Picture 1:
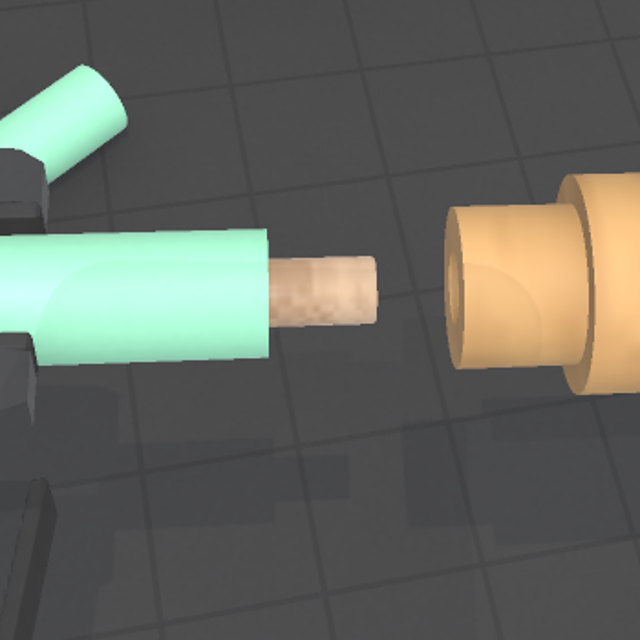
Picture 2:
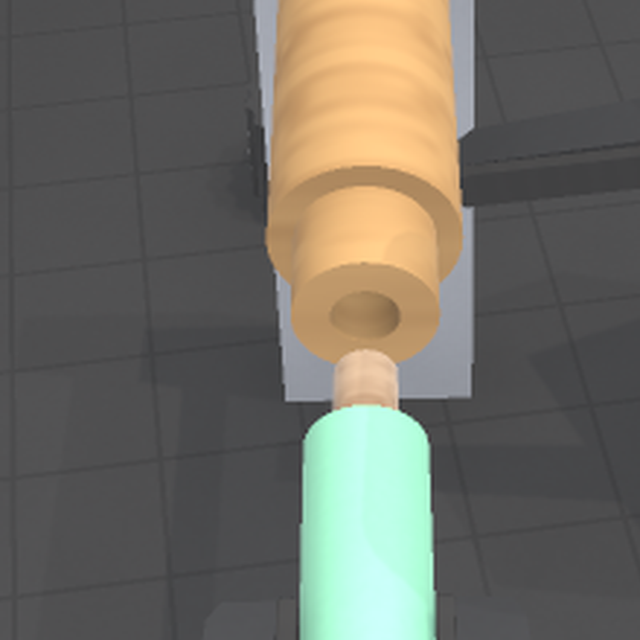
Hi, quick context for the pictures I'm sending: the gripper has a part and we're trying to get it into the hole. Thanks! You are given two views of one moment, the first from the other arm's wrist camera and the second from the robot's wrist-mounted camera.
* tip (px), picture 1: x=374, y=289
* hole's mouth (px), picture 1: x=453, y=287
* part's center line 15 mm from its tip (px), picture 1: x=147, y=296
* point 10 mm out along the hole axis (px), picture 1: x=304, y=291
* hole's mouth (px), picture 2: x=365, y=316
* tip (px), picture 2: x=365, y=370
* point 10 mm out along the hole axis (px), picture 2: x=365, y=420
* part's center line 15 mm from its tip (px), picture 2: x=366, y=540
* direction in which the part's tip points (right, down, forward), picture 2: [-0.01, -0.64, 0.77]
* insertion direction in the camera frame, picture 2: [-0.01, -0.64, 0.77]
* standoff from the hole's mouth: 5.3 mm
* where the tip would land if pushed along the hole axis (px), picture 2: x=365, y=316
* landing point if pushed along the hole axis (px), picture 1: x=453, y=287

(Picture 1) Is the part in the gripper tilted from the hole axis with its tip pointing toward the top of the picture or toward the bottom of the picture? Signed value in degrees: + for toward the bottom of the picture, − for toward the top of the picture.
0.0

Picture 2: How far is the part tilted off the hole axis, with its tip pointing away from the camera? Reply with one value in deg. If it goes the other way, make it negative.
0.0

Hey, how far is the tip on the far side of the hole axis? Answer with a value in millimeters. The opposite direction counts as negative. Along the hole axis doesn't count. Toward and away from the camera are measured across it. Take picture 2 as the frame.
0.0
